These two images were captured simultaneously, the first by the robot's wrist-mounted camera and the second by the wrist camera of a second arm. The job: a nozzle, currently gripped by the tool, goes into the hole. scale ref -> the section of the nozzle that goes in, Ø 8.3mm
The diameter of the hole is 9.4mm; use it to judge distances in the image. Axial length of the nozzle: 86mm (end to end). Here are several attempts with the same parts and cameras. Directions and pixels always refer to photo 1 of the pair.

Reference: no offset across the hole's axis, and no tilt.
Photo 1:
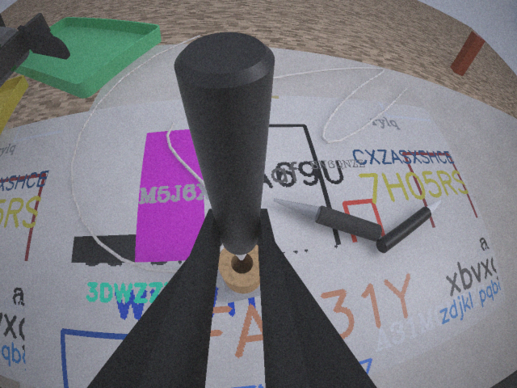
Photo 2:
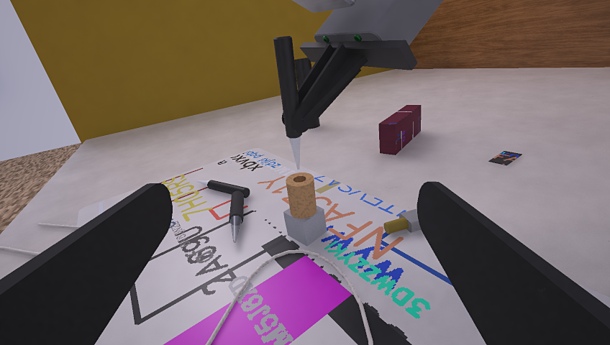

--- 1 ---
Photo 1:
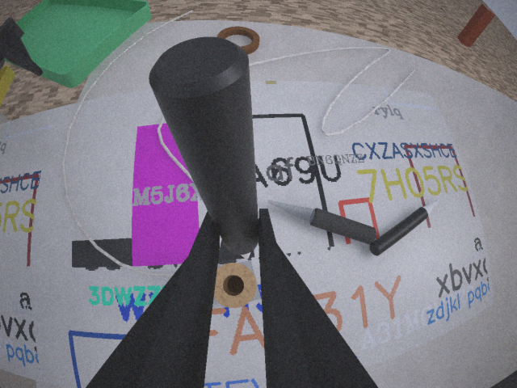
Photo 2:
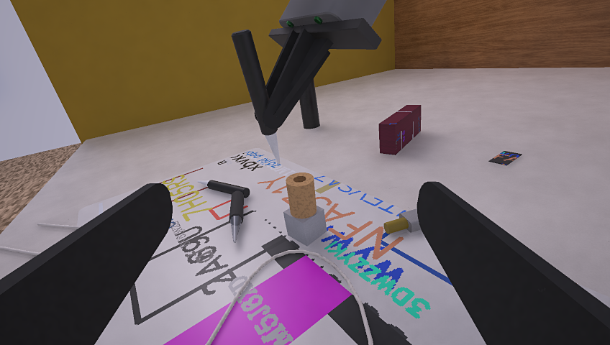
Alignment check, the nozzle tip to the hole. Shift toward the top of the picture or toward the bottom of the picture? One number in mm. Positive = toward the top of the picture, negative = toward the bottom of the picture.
-11.6
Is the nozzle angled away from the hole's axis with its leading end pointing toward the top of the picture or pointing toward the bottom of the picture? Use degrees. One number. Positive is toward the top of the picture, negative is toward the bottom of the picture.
-8
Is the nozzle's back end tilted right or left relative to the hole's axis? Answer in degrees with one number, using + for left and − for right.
3
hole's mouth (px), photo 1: [233, 285]
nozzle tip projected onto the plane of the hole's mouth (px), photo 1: [246, 259]

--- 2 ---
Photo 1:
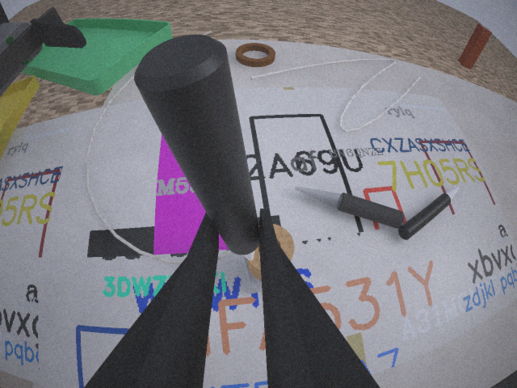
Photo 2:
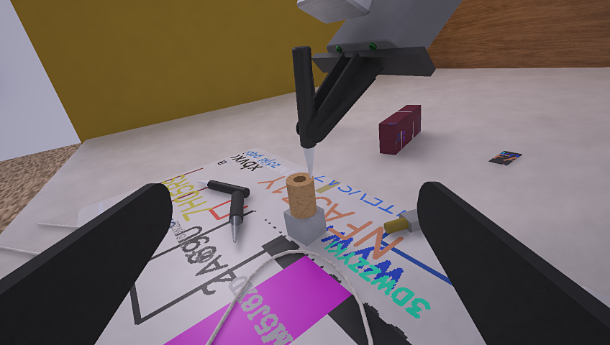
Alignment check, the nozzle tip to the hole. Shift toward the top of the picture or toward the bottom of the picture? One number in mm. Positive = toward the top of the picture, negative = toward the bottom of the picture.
5.5
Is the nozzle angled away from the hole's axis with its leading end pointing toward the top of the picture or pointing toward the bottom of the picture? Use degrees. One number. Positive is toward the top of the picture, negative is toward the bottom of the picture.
0
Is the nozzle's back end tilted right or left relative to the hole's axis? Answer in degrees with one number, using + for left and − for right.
3
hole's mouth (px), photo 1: [269, 246]
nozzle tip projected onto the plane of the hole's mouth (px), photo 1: [251, 260]

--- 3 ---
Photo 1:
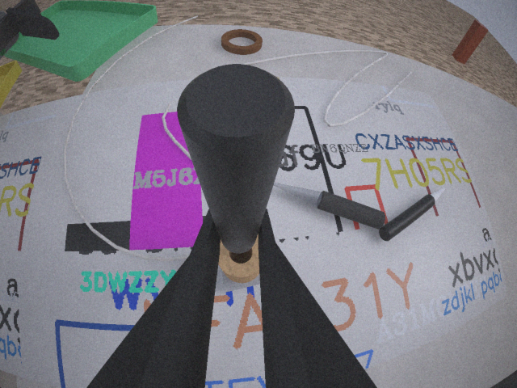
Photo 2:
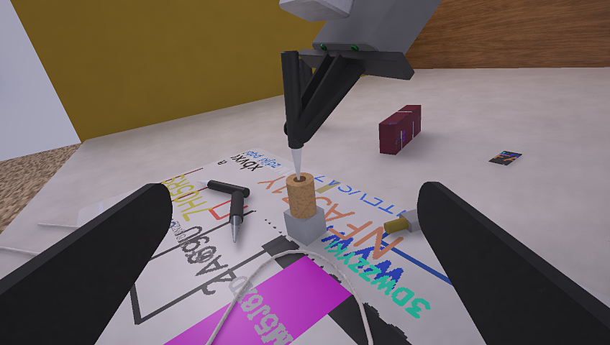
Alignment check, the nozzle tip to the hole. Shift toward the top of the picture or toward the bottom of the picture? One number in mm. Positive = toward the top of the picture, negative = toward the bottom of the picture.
-1.3
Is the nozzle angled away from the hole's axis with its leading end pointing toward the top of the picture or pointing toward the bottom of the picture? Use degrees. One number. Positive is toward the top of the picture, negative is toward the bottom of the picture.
4
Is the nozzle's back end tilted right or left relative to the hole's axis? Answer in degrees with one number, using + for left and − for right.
-1
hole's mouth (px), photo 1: [240, 251]
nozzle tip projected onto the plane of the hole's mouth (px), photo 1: [238, 248]

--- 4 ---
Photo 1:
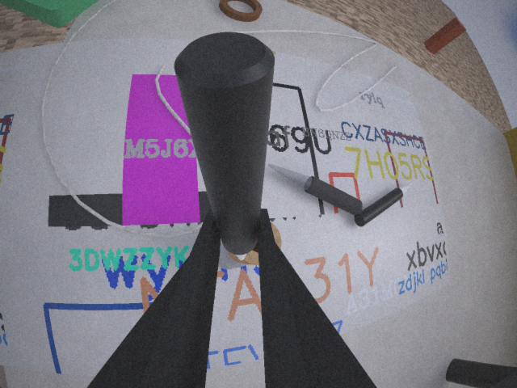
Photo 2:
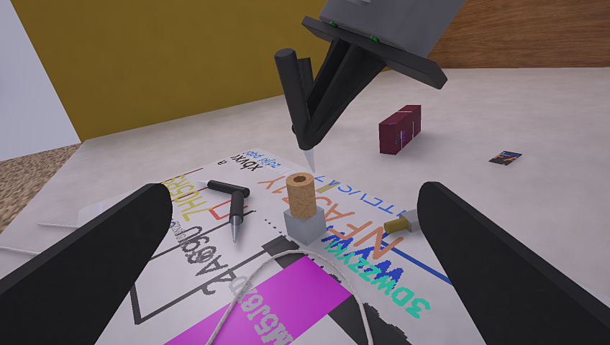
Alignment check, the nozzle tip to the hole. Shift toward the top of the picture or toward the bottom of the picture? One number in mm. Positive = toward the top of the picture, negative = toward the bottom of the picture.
7.0
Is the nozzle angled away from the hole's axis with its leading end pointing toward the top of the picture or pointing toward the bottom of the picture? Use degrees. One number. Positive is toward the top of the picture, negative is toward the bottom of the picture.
-14
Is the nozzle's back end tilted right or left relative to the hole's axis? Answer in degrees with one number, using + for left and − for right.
14
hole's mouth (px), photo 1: [259, 241]
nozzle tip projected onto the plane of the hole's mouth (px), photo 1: [237, 258]

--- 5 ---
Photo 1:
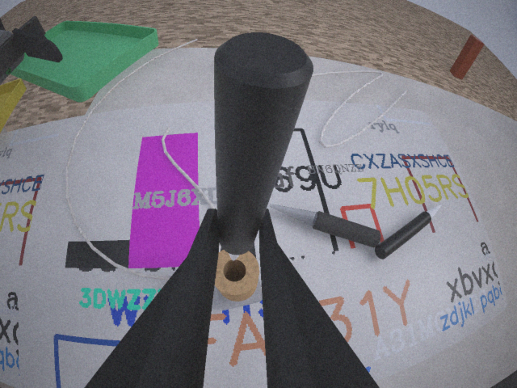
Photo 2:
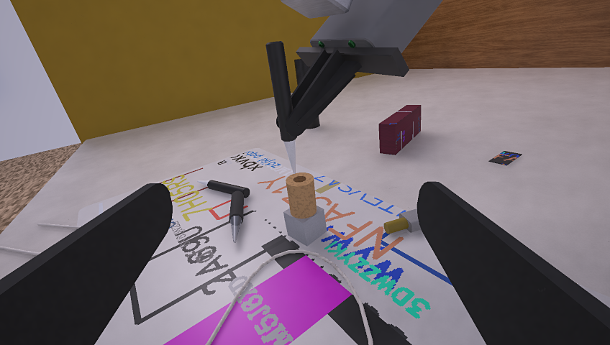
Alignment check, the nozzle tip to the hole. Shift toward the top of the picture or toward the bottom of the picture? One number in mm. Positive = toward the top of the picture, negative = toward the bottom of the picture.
-3.5
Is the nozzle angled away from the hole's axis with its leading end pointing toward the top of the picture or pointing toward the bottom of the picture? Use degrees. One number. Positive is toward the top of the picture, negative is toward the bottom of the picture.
1
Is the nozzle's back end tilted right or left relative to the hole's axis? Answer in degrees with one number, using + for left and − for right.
-5
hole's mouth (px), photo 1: [234, 270]
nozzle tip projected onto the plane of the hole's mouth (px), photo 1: [234, 262]
